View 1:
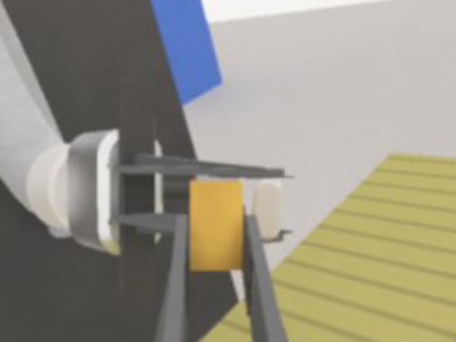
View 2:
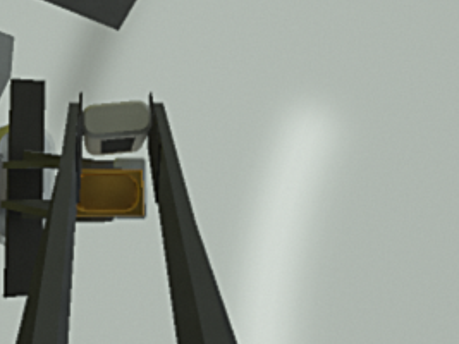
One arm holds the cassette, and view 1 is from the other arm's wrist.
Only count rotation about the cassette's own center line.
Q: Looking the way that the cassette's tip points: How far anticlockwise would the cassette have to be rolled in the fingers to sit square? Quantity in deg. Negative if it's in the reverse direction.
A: -6

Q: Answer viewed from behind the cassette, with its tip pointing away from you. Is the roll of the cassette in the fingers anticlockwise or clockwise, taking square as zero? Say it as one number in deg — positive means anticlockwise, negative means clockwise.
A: +6

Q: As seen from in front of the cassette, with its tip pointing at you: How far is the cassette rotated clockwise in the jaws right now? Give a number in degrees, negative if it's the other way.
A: +6

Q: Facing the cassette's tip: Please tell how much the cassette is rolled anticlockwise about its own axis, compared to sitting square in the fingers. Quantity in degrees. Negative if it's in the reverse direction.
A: -6
